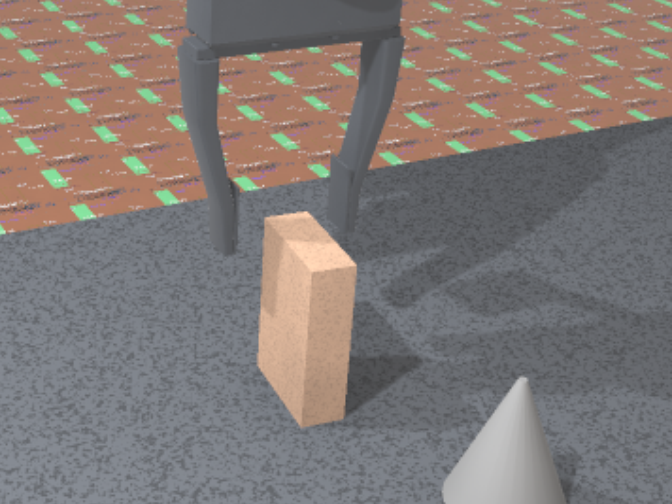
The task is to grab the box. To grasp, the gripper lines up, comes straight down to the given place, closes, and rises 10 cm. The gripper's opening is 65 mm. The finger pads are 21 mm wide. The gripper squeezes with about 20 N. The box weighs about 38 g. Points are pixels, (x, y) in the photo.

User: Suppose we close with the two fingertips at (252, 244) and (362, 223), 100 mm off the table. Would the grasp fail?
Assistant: Yes.
